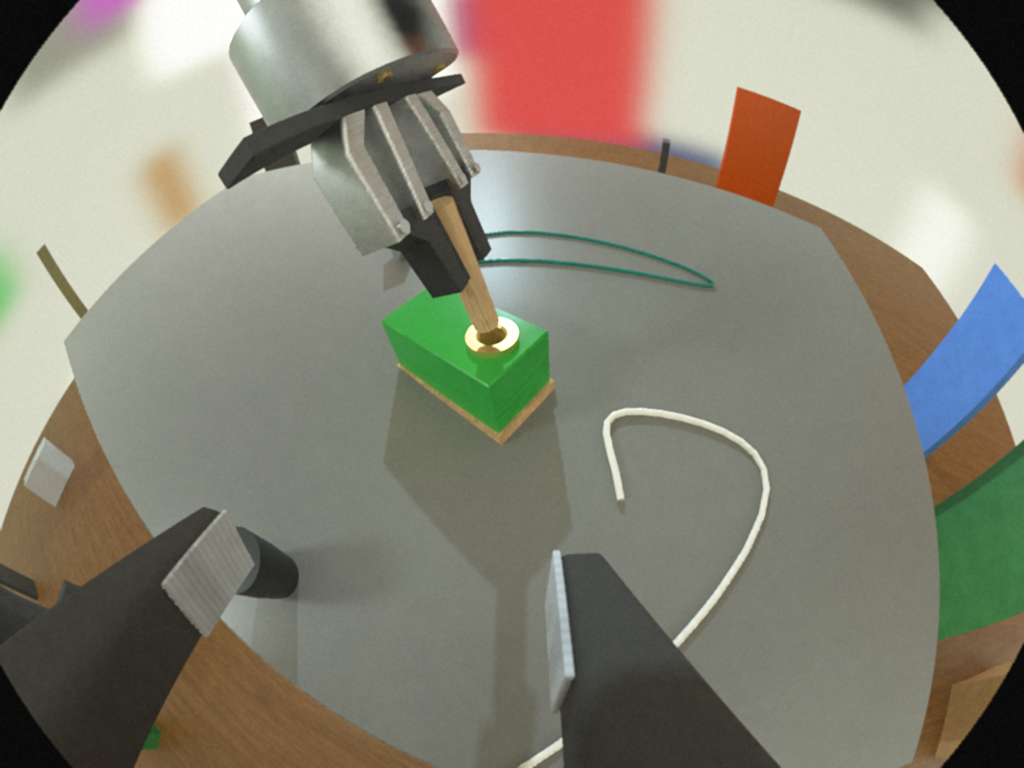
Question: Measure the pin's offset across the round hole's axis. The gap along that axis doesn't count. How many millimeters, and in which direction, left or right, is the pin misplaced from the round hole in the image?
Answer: 1 mm, left

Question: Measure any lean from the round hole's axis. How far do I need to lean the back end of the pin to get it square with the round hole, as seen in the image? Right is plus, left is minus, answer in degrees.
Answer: 9°

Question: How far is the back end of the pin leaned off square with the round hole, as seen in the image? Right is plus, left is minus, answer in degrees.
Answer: -9°

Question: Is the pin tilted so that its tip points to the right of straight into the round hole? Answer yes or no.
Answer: yes
